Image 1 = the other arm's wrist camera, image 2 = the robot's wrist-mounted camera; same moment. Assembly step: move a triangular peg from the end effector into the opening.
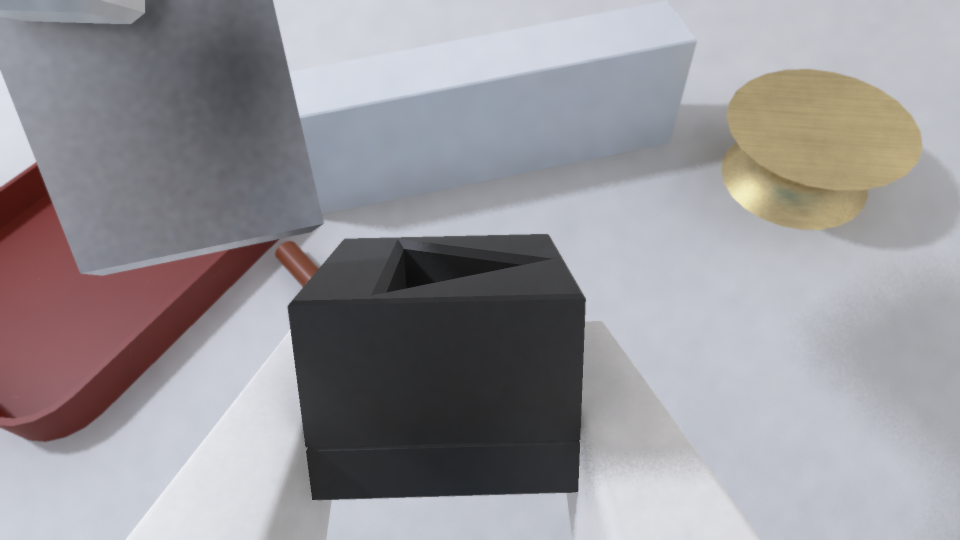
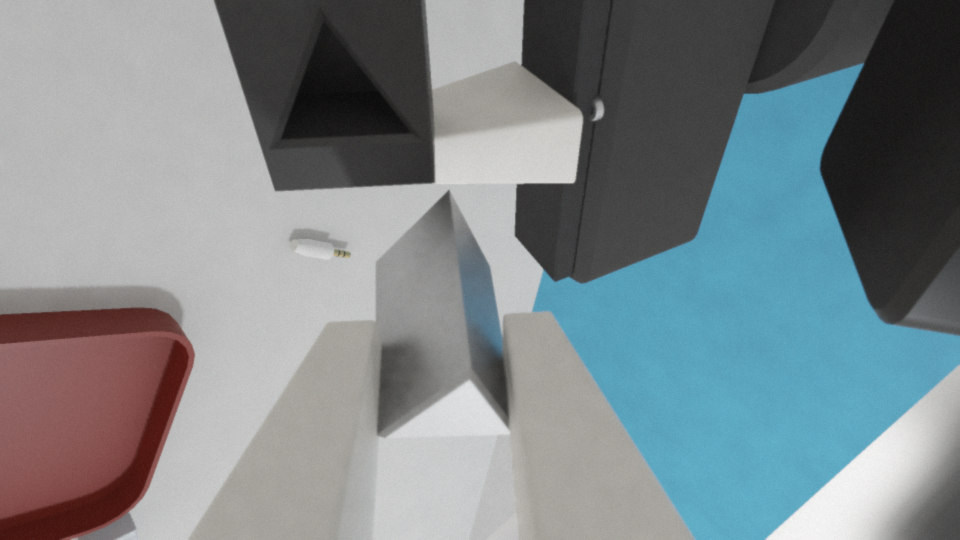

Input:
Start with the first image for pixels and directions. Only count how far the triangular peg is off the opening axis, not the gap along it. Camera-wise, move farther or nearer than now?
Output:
Farther
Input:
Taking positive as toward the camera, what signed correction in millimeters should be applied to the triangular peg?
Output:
-7.9 mm
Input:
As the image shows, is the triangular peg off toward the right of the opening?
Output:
No
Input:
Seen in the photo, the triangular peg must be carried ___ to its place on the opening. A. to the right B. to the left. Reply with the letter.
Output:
A
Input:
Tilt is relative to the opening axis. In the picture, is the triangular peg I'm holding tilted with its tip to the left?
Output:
No
